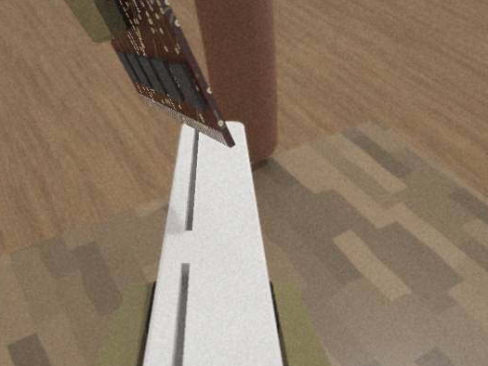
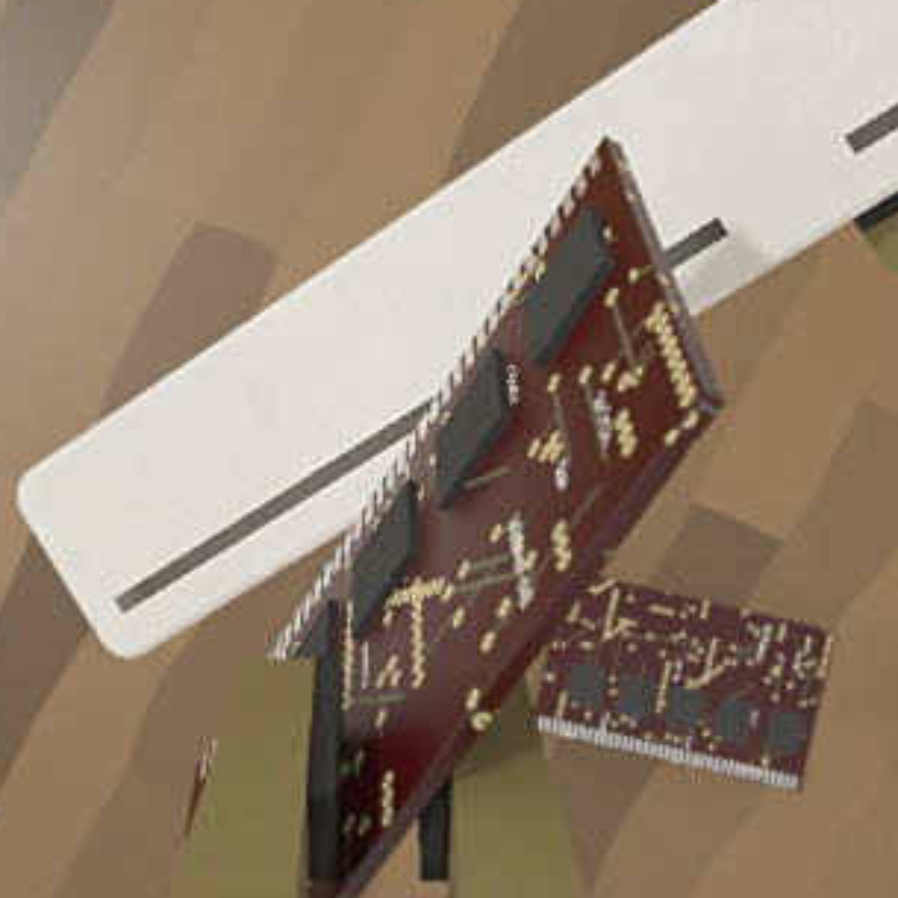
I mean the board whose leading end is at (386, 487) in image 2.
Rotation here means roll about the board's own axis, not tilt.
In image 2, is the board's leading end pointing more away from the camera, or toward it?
away
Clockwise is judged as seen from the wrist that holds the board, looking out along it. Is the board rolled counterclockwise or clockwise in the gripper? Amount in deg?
clockwise, 28°
